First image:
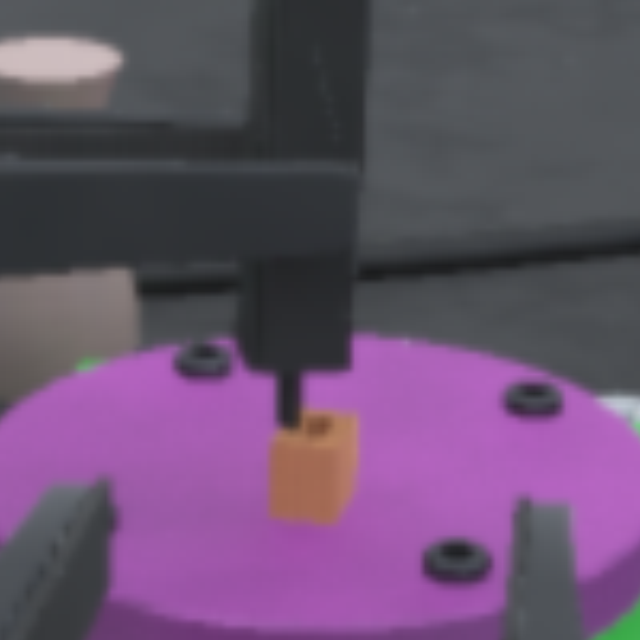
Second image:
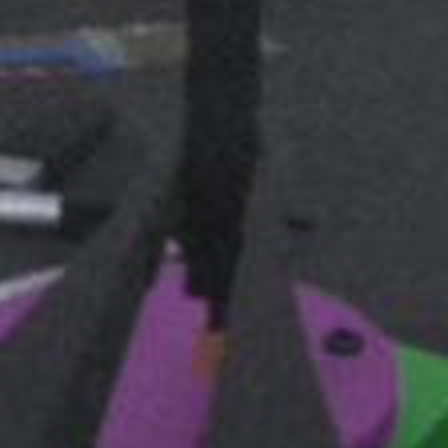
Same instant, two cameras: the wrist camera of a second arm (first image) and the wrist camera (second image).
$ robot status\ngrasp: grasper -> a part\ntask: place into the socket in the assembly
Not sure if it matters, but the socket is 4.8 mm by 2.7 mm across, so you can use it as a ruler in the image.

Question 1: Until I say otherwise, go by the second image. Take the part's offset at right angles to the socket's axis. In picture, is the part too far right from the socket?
No

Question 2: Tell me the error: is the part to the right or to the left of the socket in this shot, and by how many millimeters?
To the left, 1.4 millimeters

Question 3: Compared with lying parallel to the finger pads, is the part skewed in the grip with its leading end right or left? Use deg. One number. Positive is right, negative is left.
0

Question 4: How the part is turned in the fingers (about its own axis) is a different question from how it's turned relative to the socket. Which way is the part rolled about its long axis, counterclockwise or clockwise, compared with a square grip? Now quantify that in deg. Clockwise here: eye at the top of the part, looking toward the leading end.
Can't tell exactly from this view: somewhere between 21° clockwise and 13° counterclockwise. I'd look again from closer, or from another side.

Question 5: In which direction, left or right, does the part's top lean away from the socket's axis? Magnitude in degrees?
0°

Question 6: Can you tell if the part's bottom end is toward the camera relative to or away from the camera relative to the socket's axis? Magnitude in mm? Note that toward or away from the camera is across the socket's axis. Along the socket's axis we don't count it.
toward, 2.3 mm

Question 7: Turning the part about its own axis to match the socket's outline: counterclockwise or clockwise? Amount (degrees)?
Unclear from this view: probably between 39° clockwise and 5° clockwise. A closer look or another angle would help.

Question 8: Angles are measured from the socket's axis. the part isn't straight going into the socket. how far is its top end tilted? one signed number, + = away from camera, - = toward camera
+2°
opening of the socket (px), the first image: (315, 427)
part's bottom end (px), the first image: (287, 422)
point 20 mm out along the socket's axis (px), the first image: (320, 228)
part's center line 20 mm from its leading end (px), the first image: (299, 222)
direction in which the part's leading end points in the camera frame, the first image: [-0.09, 0.95, 0.29]
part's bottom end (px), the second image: (219, 329)
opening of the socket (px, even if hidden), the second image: (229, 324)
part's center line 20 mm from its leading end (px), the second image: (221, 199)
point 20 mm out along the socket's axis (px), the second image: (232, 196)
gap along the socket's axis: 0.2 mm
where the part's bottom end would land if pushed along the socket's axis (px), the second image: (219, 331)
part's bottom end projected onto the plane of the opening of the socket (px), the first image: (287, 424)

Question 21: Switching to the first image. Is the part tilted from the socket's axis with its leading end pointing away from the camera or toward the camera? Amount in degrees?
toward, 1°
